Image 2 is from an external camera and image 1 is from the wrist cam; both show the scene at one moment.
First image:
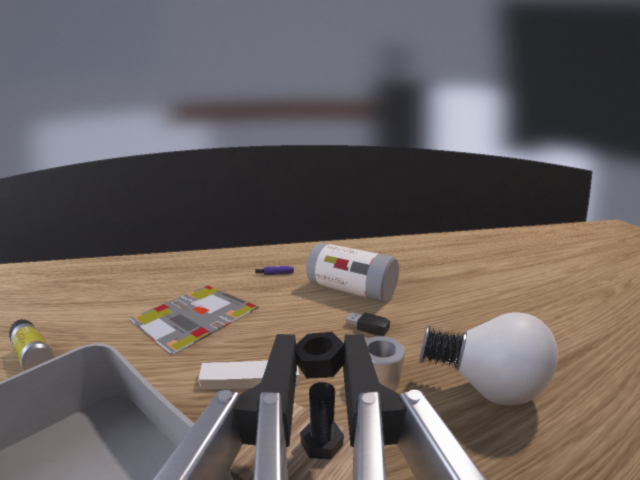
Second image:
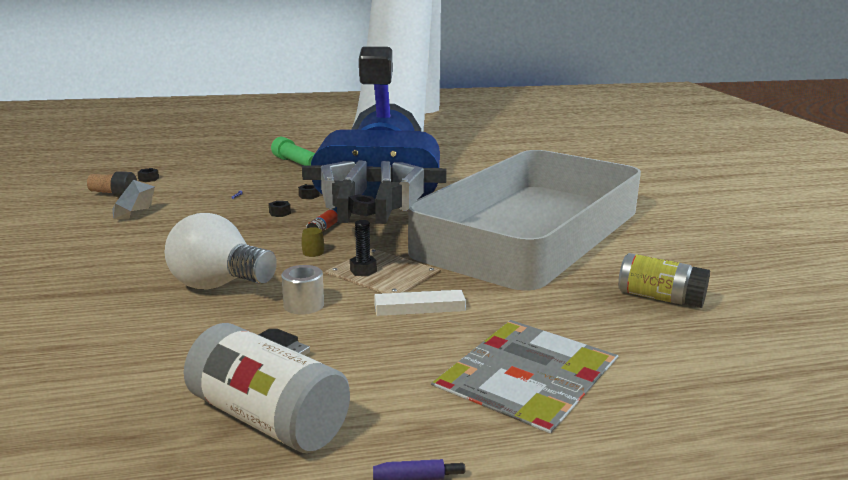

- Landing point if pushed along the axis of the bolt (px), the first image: (321, 382)
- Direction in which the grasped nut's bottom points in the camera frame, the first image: [0.15, 0.94, 0.31]
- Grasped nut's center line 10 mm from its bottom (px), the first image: (318, 346)

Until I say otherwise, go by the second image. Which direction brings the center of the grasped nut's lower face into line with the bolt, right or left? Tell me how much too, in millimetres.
Right, 0.4 mm
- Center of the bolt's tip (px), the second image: (362, 222)
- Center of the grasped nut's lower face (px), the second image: (361, 211)
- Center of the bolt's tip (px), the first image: (322, 389)

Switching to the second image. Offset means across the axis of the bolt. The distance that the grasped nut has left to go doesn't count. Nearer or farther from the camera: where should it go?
farther

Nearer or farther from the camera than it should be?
nearer
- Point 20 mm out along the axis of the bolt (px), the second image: (361, 198)
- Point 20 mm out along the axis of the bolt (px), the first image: (322, 355)
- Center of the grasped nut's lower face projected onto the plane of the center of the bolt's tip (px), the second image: (361, 224)
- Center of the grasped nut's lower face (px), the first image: (321, 363)

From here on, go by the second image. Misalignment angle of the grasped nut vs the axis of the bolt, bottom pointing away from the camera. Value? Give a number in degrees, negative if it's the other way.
0

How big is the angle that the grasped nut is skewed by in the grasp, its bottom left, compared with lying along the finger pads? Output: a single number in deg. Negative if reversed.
8

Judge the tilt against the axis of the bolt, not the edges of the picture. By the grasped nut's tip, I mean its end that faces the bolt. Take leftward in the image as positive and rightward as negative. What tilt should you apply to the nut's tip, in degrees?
-9°

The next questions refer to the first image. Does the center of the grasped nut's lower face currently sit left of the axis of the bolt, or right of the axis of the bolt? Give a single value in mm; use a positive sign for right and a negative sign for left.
-0.3
